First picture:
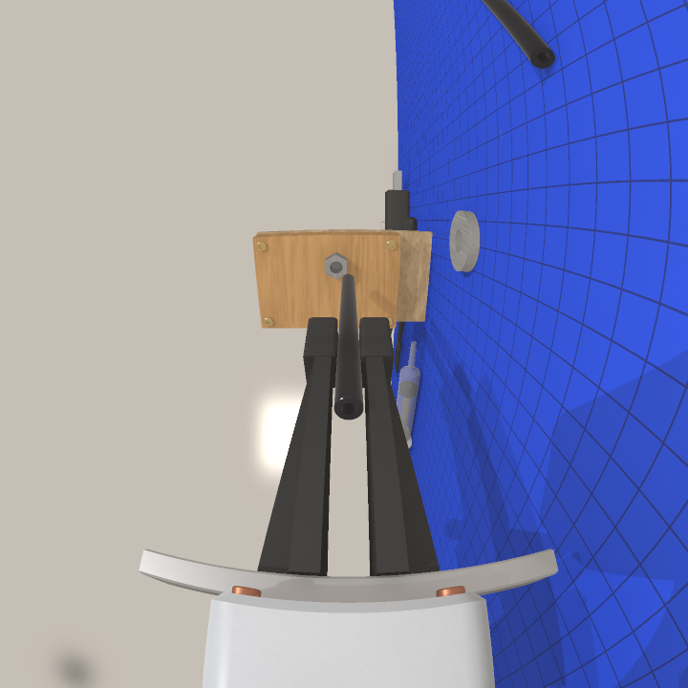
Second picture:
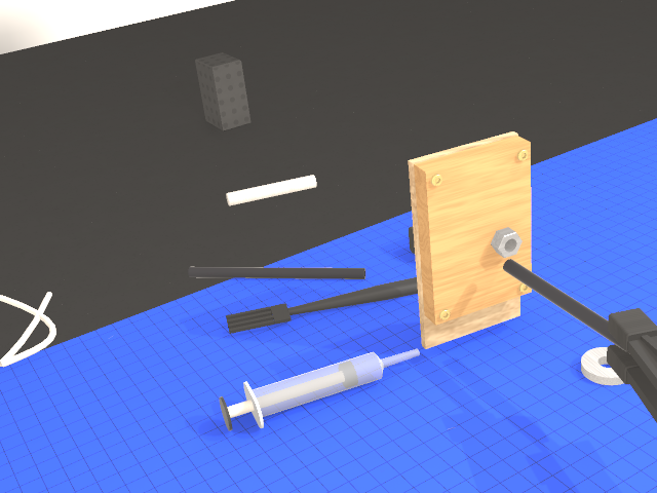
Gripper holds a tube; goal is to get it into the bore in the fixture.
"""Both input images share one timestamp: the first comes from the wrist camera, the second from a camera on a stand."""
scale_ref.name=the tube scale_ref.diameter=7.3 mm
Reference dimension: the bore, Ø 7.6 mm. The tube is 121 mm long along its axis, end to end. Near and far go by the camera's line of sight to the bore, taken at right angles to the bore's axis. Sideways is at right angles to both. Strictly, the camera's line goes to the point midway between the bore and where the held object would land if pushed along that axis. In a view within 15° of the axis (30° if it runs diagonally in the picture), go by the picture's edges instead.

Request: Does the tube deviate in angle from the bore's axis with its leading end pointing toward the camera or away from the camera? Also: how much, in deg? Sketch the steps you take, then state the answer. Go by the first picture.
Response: If it were straight, the tube would be seen about 18° from end-on
It's seen about 15° from end-on
Its rear end leans 18 - 15 = 3° toward the camera, so its leading end points away from the camera
Answer: 3° away
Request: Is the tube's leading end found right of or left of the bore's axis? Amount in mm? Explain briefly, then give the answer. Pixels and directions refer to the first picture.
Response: Leading end at x=348, y=280, bore at x=336, y=267
Gap along the axis ≈ 6.7 mm
Pushed straight in, it lands at x=348, y=276
Its miss has a component of 12.7 px right
Scale that way ≈ 1.68 px/mm
Offset = 12.7 / 1.68 = 7.6 mm
Answer: 7.6 mm right
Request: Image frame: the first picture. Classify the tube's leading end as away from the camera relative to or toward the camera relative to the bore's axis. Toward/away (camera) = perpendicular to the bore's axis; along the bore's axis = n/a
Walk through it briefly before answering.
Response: The first picture: leading end at x=348, y=280, bore at x=336, y=267
The second picture: leading end at x=508, y=265, bore at x=510, y=245
Let g be the gap along the axis, d the offset away from the first picture's camera, and s the offset to the right in the first picture
s ≈ 7.6 mm
In the first picture it looks 6.3 mm out along the axis: 0.27 g + 0.96 d - 0.07 s = 6.3
In the second picture it looks 5.2 mm out along the axis: 0.68 g - 0.56 d + 0.48 s = 5.2
Solving: g = 6.6 mm, d = 5.3 mm
Answer: away
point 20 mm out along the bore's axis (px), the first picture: x=334, y=277
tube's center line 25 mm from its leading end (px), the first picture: x=348, y=292
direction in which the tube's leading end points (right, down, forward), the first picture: [0.00, -0.41, 0.91]
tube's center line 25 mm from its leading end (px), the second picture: x=538, y=284
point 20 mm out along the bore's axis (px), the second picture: x=532, y=260
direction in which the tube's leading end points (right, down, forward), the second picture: [-0.45, -0.37, 0.82]
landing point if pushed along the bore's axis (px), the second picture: x=501, y=260
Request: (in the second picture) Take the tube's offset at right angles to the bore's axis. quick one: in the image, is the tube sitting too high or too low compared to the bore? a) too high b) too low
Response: b
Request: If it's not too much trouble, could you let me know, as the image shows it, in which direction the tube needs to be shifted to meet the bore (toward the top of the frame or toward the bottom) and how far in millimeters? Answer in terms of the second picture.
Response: Toward the top of the frame, 9.2 mm
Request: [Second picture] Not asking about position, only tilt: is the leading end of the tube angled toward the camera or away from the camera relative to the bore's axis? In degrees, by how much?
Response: 2° toward
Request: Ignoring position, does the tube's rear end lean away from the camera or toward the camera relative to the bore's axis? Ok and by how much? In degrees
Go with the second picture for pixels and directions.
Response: 2° away
